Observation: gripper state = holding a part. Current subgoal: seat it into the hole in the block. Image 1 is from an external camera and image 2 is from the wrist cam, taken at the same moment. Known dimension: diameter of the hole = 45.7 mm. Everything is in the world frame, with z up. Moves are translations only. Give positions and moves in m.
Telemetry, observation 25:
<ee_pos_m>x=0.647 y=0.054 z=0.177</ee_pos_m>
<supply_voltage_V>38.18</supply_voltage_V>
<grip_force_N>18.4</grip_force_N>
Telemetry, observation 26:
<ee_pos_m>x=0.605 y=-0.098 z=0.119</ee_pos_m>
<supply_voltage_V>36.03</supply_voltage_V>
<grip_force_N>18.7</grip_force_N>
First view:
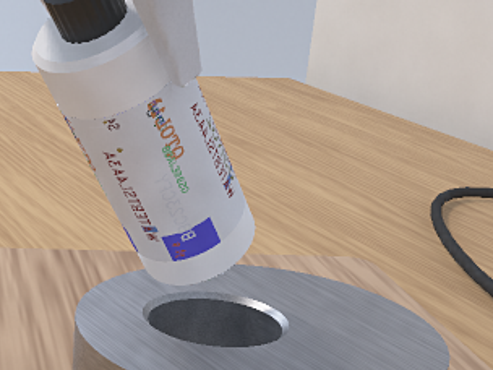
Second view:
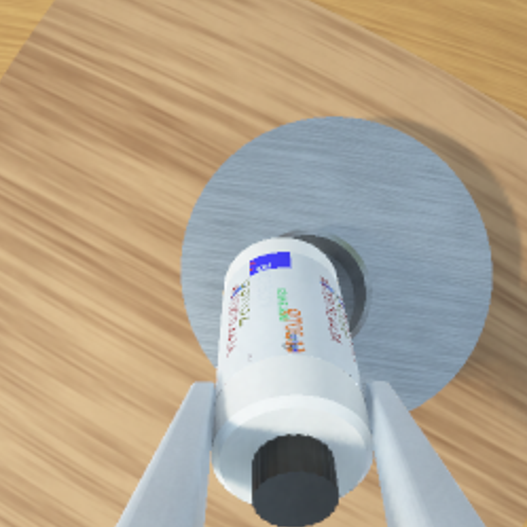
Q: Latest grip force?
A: 18.7 N
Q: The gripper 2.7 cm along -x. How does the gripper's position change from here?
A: x=-0.027 y=0.000 z=0.000
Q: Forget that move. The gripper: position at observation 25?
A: x=0.647 y=0.054 z=0.177
